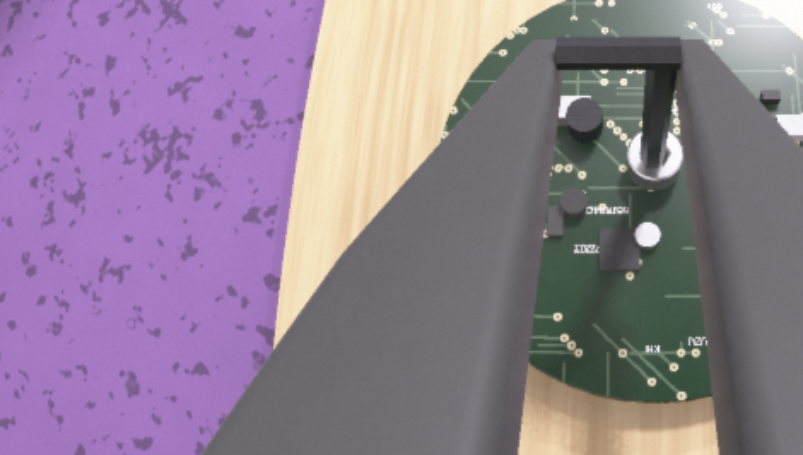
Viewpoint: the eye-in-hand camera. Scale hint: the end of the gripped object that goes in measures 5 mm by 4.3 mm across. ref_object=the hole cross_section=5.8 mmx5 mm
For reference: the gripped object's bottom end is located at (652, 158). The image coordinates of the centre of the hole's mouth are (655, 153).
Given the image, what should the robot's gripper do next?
Move the gripped object 0.6 mm right and 1.7 mm away from the camera. Then guide it straight in.
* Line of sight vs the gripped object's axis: 20°
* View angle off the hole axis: 21°
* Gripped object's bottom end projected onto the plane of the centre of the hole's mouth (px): (651, 160)
